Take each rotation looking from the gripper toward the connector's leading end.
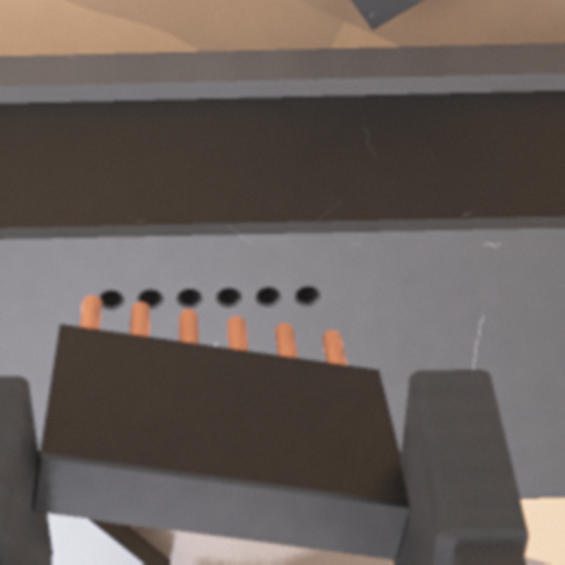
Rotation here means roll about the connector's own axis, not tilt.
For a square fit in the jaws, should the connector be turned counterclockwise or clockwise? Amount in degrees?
counterclockwise, 11°

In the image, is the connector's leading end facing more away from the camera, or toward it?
away

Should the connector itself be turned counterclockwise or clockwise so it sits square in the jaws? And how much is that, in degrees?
counterclockwise, 11°
